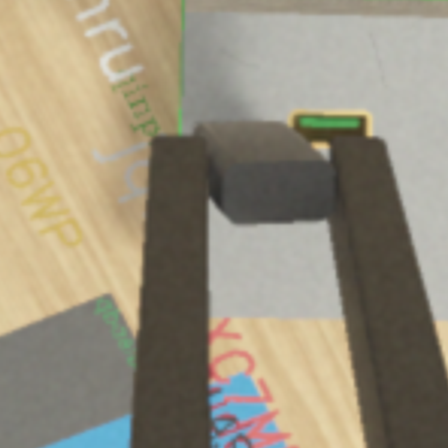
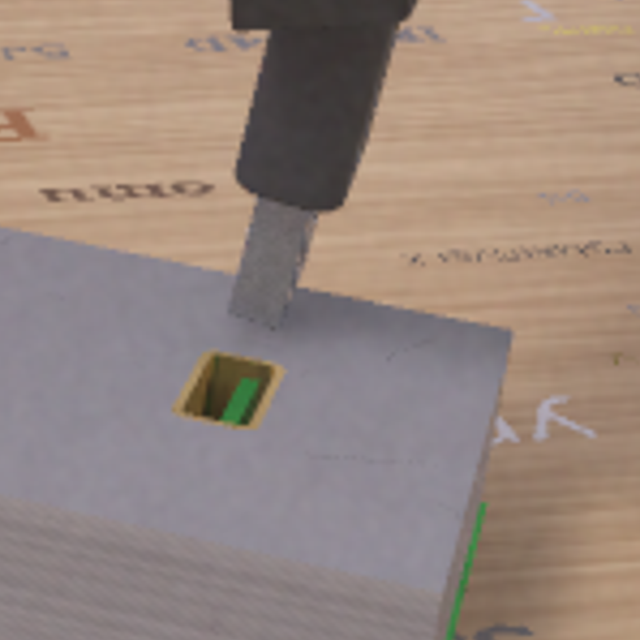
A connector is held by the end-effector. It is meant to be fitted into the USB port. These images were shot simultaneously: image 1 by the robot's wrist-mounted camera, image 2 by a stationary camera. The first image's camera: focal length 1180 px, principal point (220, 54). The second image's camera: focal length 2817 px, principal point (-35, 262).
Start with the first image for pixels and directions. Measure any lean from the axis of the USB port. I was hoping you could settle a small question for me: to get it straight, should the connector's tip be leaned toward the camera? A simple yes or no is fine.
Yes

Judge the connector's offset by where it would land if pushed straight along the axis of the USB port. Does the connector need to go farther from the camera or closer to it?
Farther from the camera, by 4.0 mm.

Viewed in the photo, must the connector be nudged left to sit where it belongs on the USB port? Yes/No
No

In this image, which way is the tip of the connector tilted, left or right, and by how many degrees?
Left, 9.7 degrees

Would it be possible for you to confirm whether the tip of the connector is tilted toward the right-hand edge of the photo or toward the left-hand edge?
It is tilted toward the left-hand edge.
